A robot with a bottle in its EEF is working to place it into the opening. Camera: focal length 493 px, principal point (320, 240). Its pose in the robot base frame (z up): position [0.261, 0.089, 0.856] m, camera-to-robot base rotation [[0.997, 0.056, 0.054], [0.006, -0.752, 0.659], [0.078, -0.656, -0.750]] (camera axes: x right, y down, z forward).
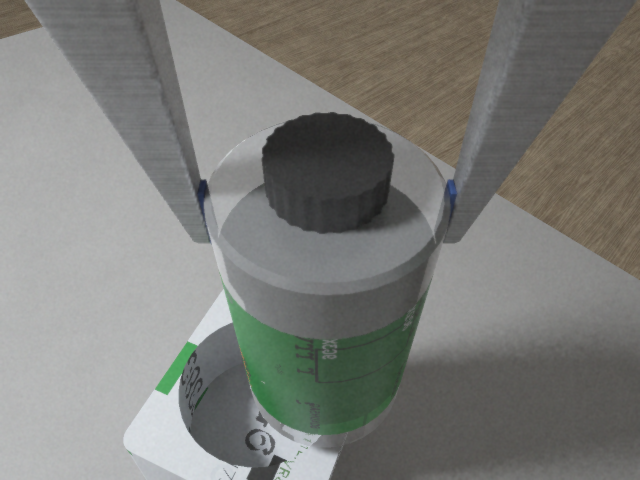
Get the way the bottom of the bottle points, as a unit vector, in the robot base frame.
[0.08, 0.03, -1.00]
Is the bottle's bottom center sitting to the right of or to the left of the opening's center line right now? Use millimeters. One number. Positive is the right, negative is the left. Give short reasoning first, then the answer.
Bottom at (324, 372), opening at (259, 384)
Gap along the axis ≈ 12.9 mm
Pushed straight in, it lands at (321, 385)
Its miss has a component of 62.6 px to the right
Scale that way ≈ 2.16 px/mm
Offset = 62.6 / 2.16 = 29.0 mm
Answer: +29.0
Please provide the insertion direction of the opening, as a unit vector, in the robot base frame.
[0.00, 0.00, -1.00]
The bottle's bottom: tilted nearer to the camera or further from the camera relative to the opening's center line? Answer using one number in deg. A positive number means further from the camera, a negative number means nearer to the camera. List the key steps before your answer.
If it were straight, the bottle would be seen about 27° from end-on
It's seen about 24° from end-on
Its tail end leans 27 - 24 = 3° nearer to the camera, so its bottom points further from the camera
Answer: +3
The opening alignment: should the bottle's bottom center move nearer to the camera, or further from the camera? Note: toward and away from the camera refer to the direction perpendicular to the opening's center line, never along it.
Nearer
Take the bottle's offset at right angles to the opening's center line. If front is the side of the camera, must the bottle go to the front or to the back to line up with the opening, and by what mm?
To the front, 1.6 mm.
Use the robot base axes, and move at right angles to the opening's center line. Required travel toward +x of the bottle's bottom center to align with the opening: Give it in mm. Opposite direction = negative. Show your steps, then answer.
Move to the right ≈ -29.0 mm, along [1.00, -0.03, 0.00]
Move further from the camera ≈ -1.6 mm, along [0.03, 1.00, 0.00]
x: -29.0 × 1.0 + -1.6 × 0.03 = -29.0 mm
Answer: -29.0
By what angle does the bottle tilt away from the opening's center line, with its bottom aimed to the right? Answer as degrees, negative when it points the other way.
+4
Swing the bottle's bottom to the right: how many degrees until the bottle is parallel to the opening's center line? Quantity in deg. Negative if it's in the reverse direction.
-4
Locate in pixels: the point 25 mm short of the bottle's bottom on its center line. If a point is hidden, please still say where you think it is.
(324, 346)
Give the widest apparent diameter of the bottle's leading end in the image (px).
138
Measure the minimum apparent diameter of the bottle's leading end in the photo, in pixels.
130
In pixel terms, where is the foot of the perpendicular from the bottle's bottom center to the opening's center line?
(258, 371)
